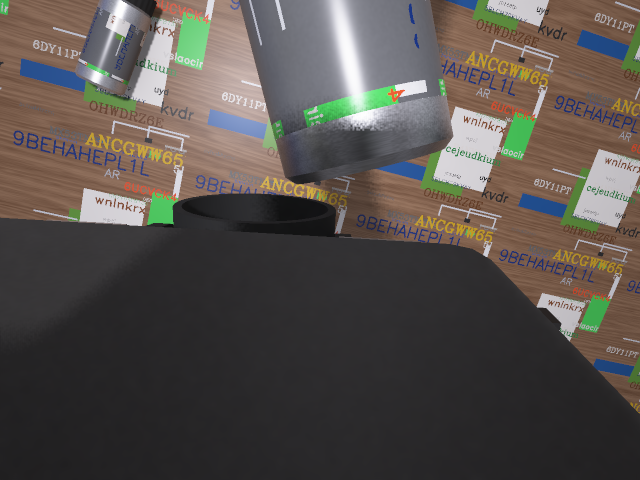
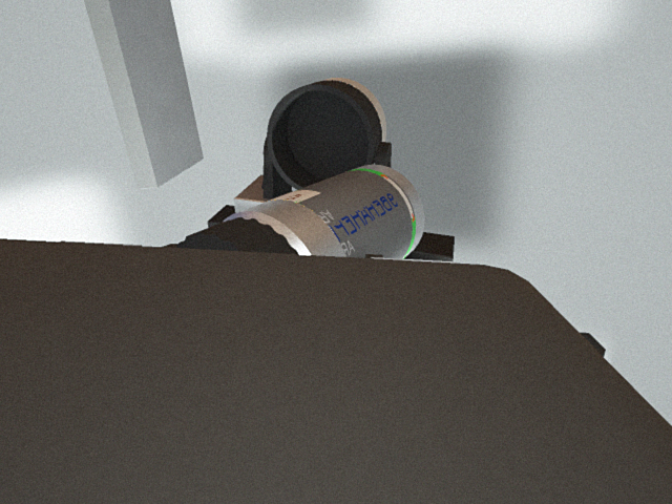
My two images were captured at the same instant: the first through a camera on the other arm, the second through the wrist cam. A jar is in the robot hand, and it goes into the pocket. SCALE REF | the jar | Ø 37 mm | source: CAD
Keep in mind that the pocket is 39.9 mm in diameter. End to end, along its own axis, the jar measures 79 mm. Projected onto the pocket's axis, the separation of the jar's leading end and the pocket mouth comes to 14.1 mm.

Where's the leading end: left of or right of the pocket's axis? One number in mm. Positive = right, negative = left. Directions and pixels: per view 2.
27.6
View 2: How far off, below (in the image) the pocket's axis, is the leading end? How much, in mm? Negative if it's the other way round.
20.7
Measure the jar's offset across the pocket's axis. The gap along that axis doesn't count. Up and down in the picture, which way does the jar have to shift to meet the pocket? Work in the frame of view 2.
Up
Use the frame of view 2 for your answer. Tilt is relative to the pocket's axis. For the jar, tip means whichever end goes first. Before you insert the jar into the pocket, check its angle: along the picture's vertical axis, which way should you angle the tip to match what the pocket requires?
Up
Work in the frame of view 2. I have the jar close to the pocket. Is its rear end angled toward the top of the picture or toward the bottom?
Top
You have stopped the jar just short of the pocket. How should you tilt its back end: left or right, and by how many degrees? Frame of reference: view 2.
Right, 17°
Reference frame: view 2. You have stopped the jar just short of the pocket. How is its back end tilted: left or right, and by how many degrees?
Left, 17°
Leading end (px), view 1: [368, 165]
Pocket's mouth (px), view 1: [257, 205]
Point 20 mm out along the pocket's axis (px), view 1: [257, 131]
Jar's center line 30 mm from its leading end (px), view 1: [337, 22]
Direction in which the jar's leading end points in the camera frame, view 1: [0.24, 0.95, 0.19]
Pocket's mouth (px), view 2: [318, 144]
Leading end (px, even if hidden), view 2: [379, 213]
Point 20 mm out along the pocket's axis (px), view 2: [301, 157]
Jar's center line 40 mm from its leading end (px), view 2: [318, 249]
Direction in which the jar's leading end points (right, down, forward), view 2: [0.53, -0.33, 0.78]
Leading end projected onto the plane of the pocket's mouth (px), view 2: [385, 200]
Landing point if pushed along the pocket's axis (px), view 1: [363, 227]
